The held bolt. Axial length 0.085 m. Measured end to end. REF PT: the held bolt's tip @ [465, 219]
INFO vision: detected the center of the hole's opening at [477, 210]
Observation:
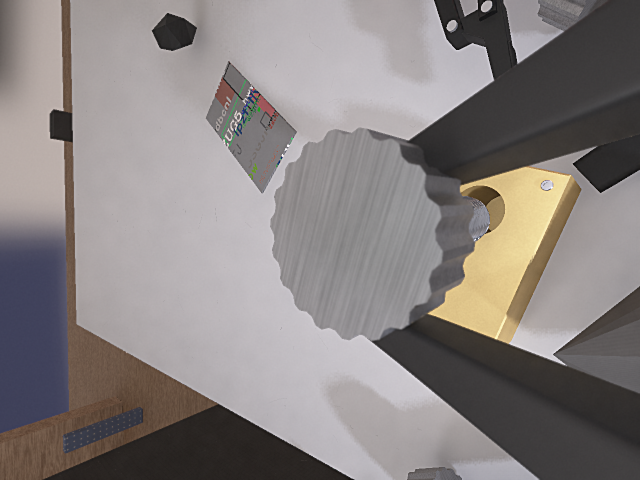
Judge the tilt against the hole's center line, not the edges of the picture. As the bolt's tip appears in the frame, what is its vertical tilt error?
Tip tilted up
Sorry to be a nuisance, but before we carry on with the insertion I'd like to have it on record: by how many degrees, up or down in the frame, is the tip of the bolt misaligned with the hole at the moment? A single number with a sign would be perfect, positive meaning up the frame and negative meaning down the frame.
+4°
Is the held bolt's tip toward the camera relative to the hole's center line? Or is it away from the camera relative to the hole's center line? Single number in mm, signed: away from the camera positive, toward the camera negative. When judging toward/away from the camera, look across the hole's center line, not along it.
2.9
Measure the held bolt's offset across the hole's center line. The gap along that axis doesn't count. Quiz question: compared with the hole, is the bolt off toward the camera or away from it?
Away from it
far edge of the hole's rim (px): [452, 207]
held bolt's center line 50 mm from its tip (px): [410, 227]
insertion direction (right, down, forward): [0.66, -0.01, 0.75]
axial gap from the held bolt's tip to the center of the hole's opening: 3.7 mm
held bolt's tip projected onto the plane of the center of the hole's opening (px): [468, 220]
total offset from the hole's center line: 5.5 mm
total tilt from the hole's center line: 4°
